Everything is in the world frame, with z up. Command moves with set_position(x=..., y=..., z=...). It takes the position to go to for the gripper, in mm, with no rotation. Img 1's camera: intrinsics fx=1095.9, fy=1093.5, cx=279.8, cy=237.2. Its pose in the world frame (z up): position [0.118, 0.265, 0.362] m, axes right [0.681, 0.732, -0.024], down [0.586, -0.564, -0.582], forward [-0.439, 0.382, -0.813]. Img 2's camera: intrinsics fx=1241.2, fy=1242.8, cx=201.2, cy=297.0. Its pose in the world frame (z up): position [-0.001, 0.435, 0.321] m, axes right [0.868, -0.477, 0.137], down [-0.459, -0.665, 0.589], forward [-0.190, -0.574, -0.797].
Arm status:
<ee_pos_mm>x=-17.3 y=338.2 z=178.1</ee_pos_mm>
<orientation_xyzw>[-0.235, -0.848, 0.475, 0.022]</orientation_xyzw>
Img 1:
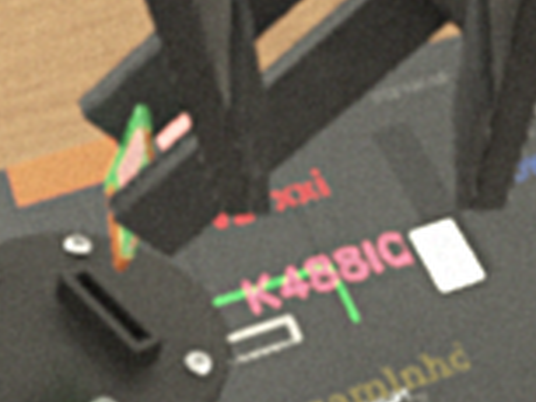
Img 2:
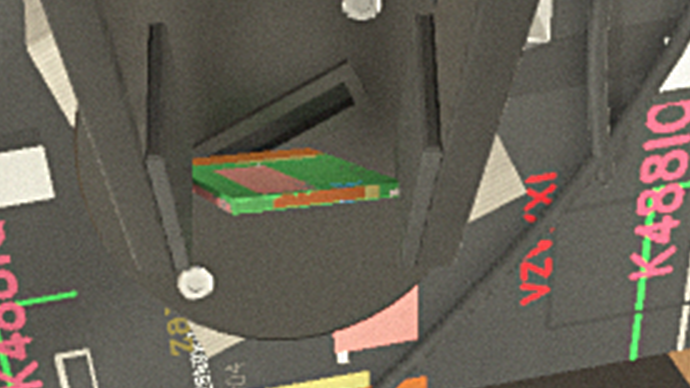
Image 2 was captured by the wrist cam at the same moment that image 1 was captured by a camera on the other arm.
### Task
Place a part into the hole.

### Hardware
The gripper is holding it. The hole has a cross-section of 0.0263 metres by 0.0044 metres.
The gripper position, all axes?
x=-17.3 y=338.2 z=178.1
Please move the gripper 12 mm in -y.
set_position(x=-17.3, y=326.2, z=178.1)
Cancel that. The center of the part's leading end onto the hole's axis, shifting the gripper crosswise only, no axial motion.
set_position(x=-10.6, y=336.8, z=178.7)
